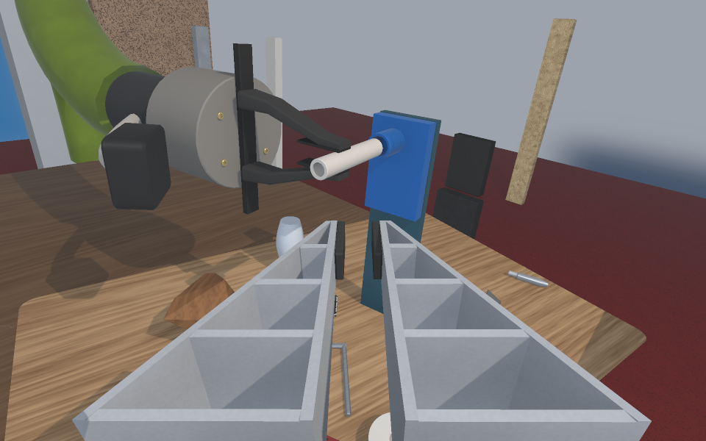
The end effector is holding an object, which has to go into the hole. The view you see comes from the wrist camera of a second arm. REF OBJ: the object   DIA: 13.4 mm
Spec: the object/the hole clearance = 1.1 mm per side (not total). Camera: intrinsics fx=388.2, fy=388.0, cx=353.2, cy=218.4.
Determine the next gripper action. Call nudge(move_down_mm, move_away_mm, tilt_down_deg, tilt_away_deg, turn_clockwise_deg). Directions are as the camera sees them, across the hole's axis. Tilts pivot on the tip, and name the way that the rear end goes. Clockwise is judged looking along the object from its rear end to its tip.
nudge(0.3, 0.1, -1, 0, 0)

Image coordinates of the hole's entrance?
x=378, y=146

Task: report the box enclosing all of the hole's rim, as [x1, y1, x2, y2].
[369, 136, 387, 156]

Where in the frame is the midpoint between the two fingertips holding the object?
x=344, y=161

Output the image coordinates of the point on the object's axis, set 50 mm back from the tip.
x=336, y=162

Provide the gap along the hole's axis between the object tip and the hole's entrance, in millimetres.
5.5 mm

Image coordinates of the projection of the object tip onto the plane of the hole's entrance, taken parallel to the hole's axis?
x=378, y=146

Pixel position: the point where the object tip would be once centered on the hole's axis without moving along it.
x=374, y=147
